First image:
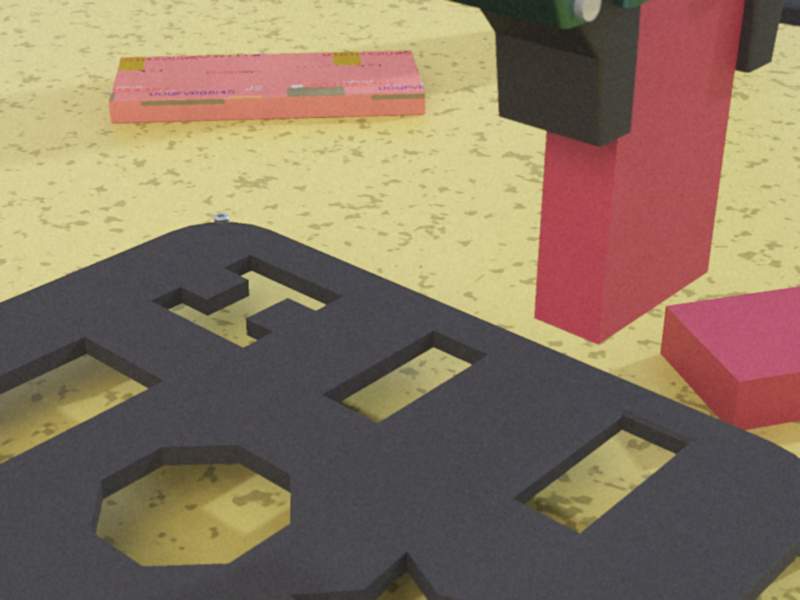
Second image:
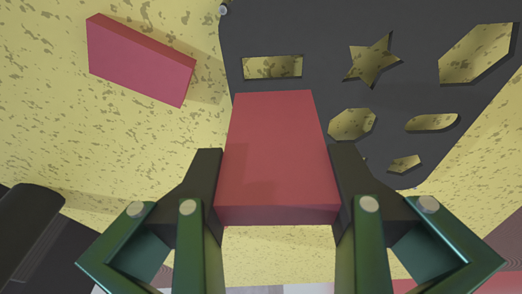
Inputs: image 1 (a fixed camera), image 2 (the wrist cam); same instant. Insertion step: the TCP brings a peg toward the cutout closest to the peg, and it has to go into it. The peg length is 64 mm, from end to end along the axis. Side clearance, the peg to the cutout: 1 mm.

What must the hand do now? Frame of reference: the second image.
It's lined up and straight, so slide it straight in.
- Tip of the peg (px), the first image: (623,294)
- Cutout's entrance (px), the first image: (603,466)
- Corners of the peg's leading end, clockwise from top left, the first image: (533,318), (645,250), (708,272), (598,345)
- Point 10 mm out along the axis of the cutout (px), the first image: (607,426)
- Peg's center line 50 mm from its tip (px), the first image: (649,41)
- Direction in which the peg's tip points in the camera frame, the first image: [-0.01, 0.88, 0.48]
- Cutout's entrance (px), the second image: (272,69)
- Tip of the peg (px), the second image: (273,103)
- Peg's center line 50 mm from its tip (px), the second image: (275,180)
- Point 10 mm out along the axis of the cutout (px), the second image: (272,76)
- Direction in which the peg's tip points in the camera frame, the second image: [0.02, -0.72, 0.69]
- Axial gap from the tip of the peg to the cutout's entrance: 40.3 mm
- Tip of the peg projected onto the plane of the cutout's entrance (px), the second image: (271,68)
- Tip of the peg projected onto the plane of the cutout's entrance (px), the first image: (606,466)
